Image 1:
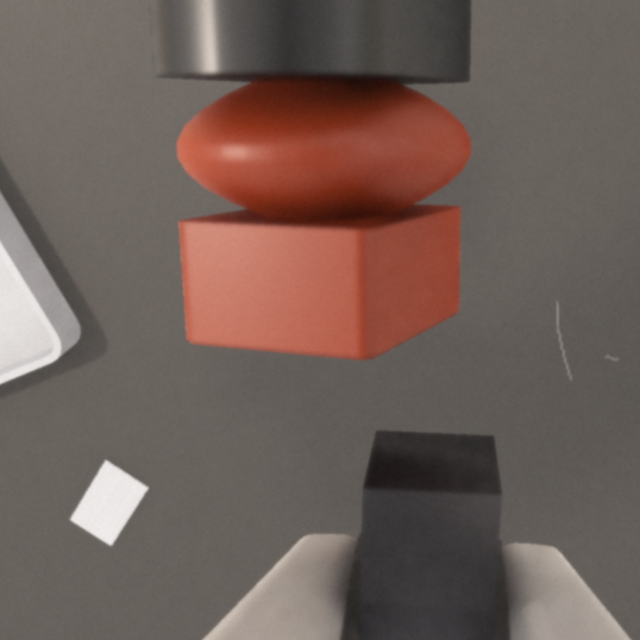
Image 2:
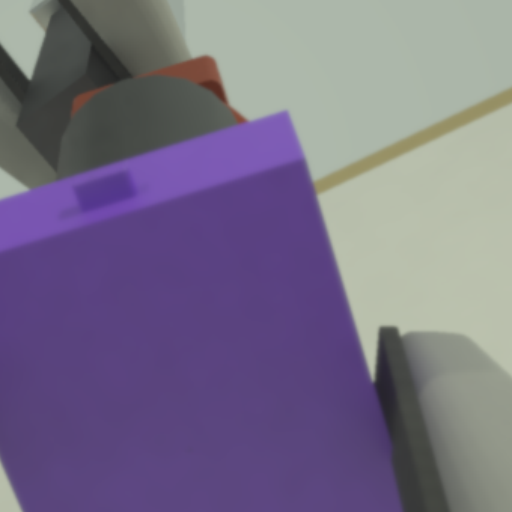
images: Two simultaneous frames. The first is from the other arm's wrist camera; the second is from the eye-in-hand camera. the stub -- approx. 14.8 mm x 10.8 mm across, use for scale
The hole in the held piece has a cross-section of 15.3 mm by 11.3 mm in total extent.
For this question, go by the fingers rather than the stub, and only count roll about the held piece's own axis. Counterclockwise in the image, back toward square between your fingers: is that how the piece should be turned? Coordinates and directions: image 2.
No
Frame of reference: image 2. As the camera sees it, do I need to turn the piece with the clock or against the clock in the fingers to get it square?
with
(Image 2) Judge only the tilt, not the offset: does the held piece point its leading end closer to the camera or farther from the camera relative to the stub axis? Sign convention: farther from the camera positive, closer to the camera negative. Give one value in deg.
1
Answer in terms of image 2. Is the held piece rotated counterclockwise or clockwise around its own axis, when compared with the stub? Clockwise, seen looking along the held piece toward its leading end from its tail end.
clockwise
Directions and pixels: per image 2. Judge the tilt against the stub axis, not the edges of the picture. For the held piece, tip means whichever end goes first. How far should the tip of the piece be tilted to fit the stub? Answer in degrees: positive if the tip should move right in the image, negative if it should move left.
+2°
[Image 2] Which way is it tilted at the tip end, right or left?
left
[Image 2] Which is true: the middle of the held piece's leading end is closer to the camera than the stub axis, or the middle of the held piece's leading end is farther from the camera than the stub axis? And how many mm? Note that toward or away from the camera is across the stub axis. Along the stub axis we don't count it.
closer, 3 mm
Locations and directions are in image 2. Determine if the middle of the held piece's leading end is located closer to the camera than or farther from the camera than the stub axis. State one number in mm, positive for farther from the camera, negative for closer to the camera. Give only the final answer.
-3
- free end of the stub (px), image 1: (433, 460)
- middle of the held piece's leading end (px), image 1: (332, 326)
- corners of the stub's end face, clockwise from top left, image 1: (376, 430), (494, 435), (502, 495), (362, 488)
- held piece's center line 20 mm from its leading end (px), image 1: (326, 77)
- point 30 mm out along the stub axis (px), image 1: (450, 83)
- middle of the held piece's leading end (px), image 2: (169, 157)
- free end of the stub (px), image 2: (89, 145)
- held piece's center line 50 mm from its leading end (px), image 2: (190, 389)
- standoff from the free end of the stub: 10 mm
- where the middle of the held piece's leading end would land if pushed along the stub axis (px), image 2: (169, 126)
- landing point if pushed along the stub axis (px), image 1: (330, 440)
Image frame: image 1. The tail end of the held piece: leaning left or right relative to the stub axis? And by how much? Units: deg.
left, 2 deg
